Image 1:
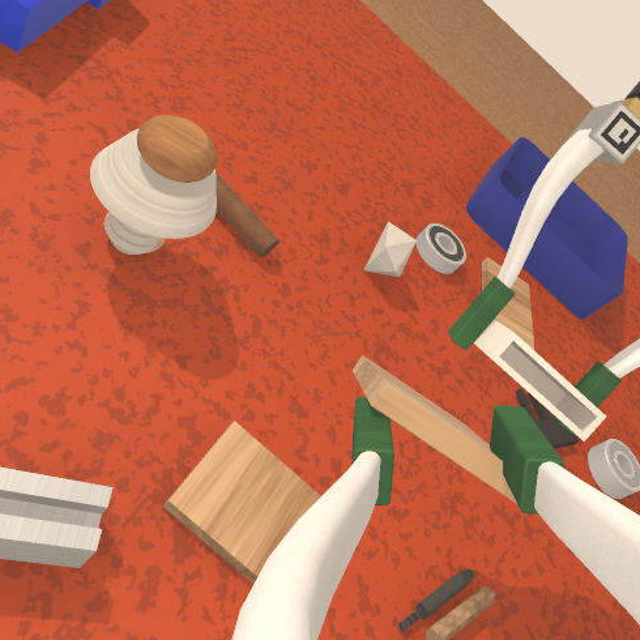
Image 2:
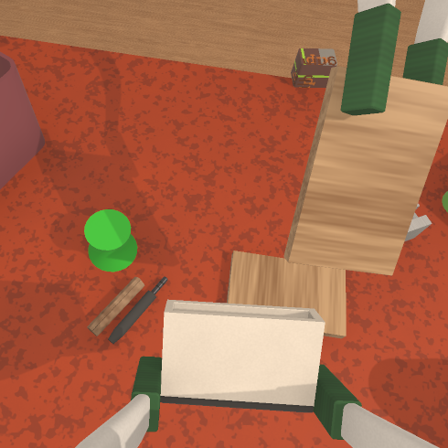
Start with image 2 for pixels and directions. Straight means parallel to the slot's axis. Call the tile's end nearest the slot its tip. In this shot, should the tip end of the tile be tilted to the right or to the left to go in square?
It should be tilted to the right.

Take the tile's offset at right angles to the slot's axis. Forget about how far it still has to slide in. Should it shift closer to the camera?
Yes

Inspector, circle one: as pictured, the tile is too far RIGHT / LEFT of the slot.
Right

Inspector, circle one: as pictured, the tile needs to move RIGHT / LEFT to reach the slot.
Left

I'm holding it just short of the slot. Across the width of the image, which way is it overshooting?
To the right.

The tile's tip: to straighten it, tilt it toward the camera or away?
Toward, by 5°.

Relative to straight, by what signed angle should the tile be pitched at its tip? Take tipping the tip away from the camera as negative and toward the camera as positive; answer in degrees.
+5°

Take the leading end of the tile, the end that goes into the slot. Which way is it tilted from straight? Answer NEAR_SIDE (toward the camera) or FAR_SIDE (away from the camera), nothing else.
FAR_SIDE
